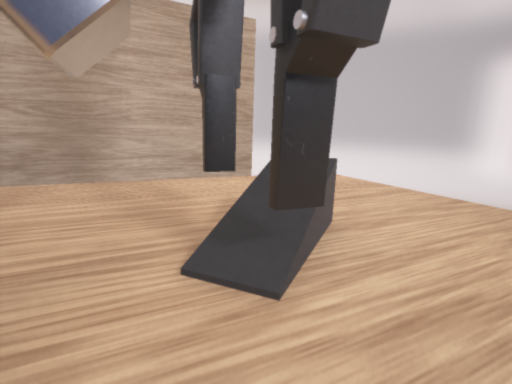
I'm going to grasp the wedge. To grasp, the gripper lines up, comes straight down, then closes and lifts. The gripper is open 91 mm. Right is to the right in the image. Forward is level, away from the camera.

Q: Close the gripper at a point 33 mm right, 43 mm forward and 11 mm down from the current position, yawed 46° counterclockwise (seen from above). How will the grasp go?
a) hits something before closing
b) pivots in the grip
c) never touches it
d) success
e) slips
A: d
